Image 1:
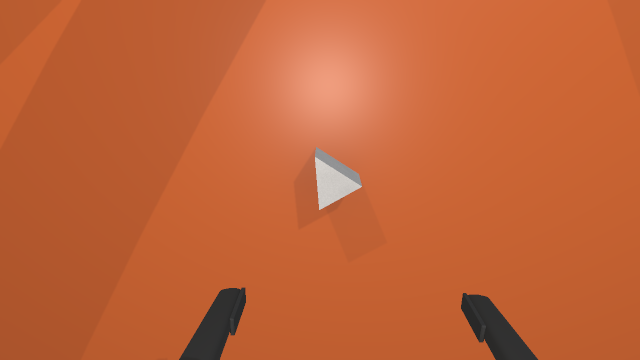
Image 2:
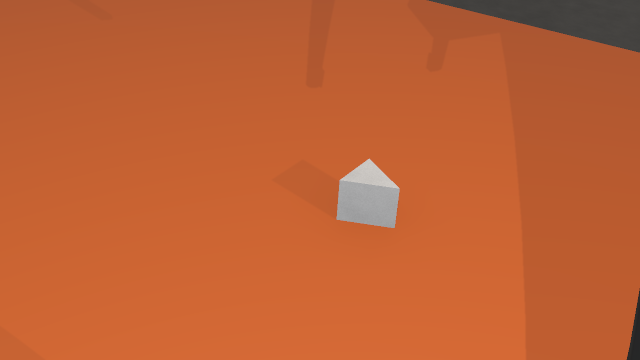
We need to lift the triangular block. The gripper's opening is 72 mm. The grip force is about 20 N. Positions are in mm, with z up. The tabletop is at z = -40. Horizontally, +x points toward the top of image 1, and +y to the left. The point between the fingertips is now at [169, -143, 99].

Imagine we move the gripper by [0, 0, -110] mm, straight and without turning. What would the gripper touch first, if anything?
Nothing
